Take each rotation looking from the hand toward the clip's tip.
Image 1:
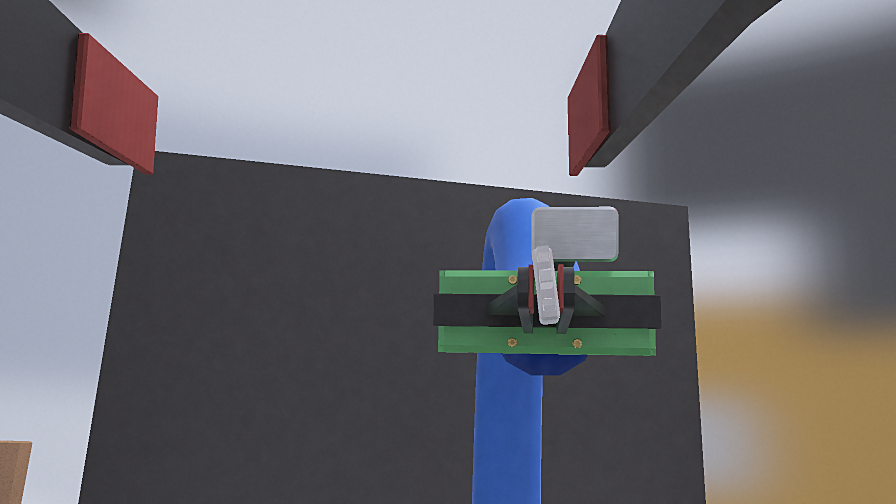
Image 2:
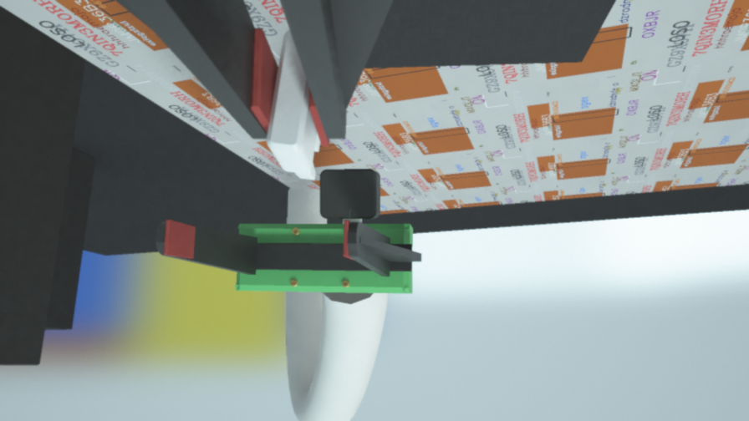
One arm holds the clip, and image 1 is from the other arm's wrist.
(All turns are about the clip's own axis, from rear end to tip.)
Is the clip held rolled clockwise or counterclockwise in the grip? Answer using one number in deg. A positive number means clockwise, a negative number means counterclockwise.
+7

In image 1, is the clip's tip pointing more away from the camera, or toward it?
toward
